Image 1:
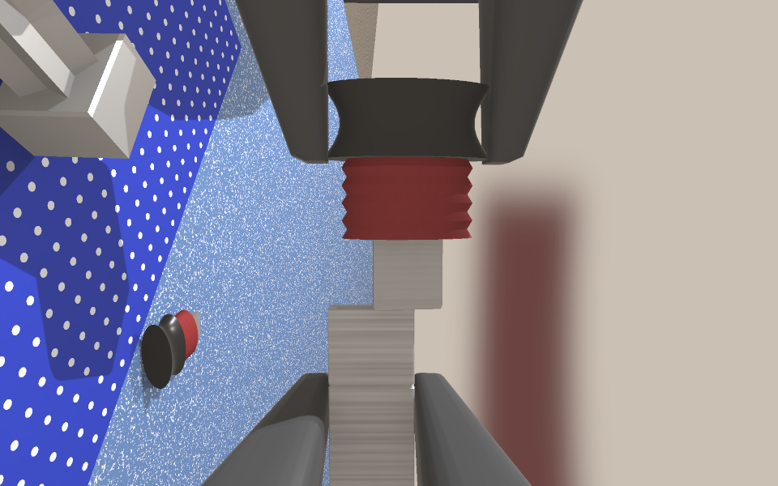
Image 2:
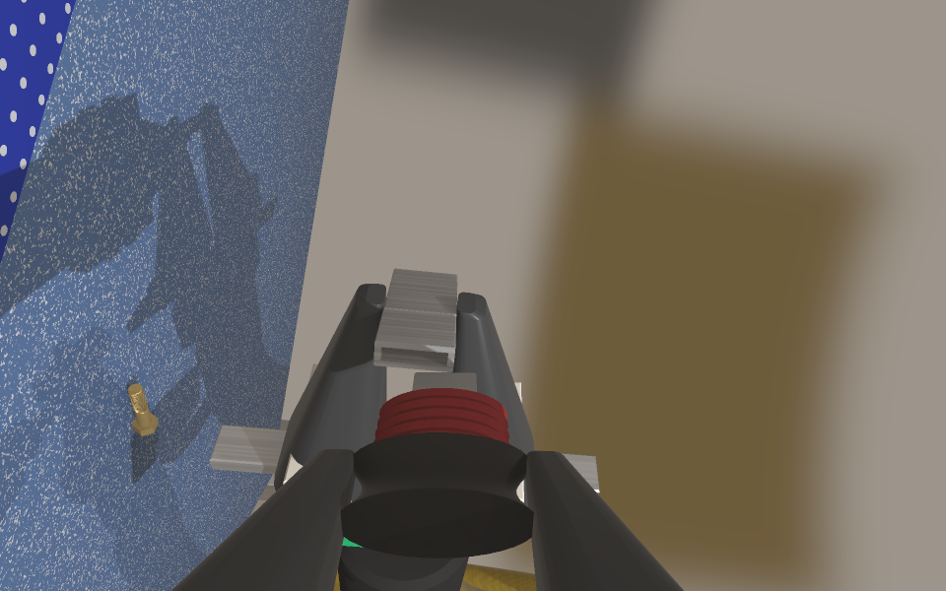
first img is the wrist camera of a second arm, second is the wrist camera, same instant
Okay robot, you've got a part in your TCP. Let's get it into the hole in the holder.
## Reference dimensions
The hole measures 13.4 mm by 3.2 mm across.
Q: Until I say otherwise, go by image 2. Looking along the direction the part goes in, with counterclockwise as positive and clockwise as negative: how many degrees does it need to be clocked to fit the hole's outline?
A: -5°
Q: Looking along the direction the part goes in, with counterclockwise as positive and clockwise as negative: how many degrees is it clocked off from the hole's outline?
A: 5°
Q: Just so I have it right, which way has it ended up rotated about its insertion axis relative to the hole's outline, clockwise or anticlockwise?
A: Anticlockwise
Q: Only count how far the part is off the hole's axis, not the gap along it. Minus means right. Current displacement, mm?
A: -7 mm
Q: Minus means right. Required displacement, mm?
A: 7 mm
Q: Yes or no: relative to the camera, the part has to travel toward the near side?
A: Yes
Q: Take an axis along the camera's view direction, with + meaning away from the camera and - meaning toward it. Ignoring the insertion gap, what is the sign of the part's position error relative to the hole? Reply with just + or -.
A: +
